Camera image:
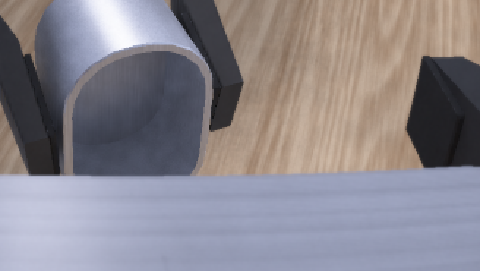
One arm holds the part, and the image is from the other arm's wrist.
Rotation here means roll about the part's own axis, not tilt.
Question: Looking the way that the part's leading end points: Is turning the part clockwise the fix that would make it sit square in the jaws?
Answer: yes
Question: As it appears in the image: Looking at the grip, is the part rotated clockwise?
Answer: yes
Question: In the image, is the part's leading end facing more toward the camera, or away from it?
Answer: toward
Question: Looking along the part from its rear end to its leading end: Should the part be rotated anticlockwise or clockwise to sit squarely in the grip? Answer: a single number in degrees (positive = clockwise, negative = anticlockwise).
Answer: 7.2
